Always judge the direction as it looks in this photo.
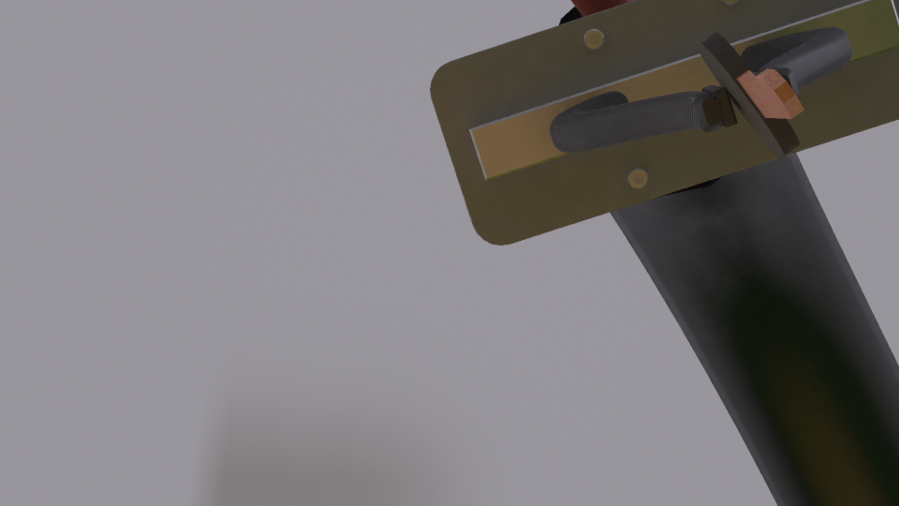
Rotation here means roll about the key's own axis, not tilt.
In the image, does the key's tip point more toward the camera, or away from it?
Toward

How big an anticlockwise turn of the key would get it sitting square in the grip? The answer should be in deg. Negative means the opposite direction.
-19

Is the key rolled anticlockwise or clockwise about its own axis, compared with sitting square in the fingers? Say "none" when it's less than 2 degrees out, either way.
Anticlockwise
